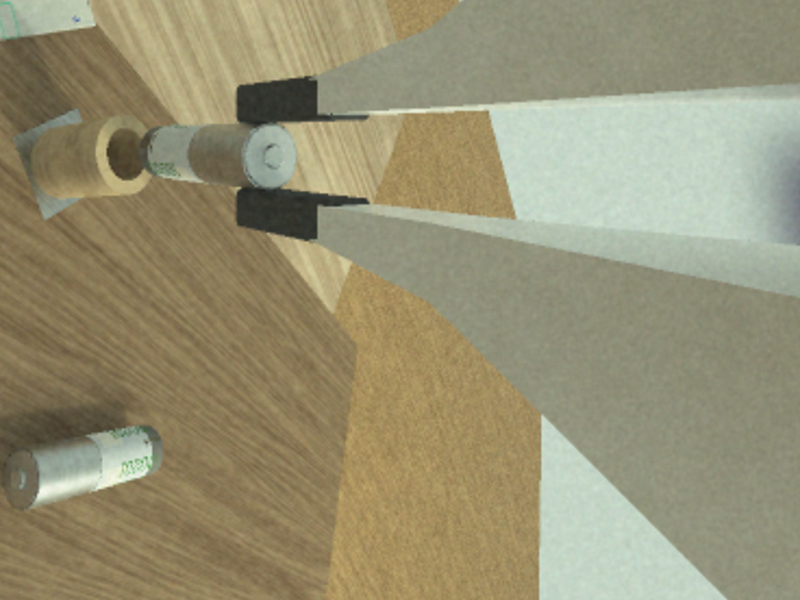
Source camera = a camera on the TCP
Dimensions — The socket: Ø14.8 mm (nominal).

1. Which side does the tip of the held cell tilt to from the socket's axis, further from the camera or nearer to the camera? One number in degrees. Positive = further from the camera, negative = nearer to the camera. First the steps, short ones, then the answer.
If it were straight, the held cell would be seen about 47° from end-on
It's seen about 27° from end-on
Its rear end leans 47 - 27 = 20° nearer to the camera, so its tip points further from the camera
So: 20

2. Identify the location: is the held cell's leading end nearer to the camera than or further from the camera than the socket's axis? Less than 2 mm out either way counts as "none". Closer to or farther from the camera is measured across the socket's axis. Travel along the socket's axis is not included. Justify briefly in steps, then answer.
Tip at (161, 151), socket at (126, 154)
Gap along the axis ≈ 7.3 mm
Pushed straight in, it lands at (143, 153)
Its miss has a component of 16.2 px further from the camera
Scale that way ≈ 2.55 px/mm
Offset = 16.2 / 2.55 = 6.4 mm
So: further

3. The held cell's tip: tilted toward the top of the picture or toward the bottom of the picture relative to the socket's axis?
up

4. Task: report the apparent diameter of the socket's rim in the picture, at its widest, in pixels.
53 px

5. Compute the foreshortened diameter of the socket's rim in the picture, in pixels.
38 px

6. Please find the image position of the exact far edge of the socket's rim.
(145, 152)

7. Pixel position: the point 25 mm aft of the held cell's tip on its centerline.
(208, 153)

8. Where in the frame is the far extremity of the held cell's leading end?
(183, 149)

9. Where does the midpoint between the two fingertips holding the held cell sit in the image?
(254, 155)

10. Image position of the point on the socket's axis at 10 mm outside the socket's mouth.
(152, 151)

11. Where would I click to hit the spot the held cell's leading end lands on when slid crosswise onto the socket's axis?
(145, 152)

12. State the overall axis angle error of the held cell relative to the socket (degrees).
20°
